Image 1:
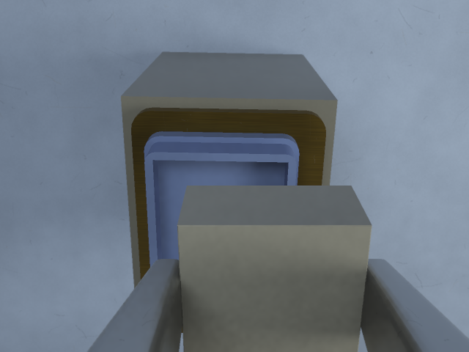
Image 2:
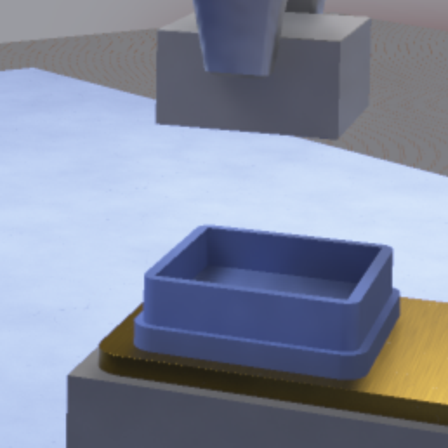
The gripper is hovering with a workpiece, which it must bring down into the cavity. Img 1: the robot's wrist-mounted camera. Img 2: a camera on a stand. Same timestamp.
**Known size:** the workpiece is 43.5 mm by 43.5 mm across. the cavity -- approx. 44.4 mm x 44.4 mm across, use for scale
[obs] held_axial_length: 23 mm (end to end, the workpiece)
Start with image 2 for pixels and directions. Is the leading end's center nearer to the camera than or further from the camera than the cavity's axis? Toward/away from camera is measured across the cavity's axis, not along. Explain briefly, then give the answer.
Image 2: leading end at [265, 114], cavity at [272, 261]
Image 1: leading end at [267, 256], cavity at [220, 221]
Let g be the gap along the axis, d the offset away from image 2's camera, and s the offset to the right in image 2
s ≈ -2.3 mm
In image 2 it looks 35.0 mm out along the axis: 0.96 g + 0.28 d = 35.0
In image 1 it looks 13.9 mm across the axis (right is positive): 0.96 d + 0.29 s = 13.9
Solving: g = 32.0 mm, d = 15.2 mm
Final answer: Further
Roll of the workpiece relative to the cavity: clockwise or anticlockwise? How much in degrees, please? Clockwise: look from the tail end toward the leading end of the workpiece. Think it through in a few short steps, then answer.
Across its leading end, its midline runs from [180, 107] to [354, 122]
Matched to the cavity, that would run from [181, 107] to [354, 122]
So it's rolled about 1° anticlockwise
Final answer: Anticlockwise, 1°
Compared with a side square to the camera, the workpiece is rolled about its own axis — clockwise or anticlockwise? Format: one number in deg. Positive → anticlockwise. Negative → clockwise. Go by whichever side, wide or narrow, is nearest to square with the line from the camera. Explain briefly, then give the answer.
Across its leading end, its midline runs from [180, 107] to [354, 122]
Square to the camera, that would run from [177, 111] to [355, 118]
So it's rolled about 13° clockwise
Final answer: -13
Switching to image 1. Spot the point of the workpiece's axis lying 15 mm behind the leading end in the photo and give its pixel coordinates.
[270, 287]
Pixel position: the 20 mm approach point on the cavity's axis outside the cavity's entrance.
[218, 251]
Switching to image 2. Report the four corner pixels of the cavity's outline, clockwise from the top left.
[154, 275], [208, 227], [382, 247], [347, 300]
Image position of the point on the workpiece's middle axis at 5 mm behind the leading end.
[266, 94]
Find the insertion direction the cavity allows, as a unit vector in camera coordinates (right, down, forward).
[-0.01, 1.00, 0.06]
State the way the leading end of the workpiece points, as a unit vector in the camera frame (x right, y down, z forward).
[-0.01, 1.00, 0.06]
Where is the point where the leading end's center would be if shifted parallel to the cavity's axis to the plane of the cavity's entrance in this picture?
[263, 242]
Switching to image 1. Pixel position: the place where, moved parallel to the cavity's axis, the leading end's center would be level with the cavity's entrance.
[262, 207]
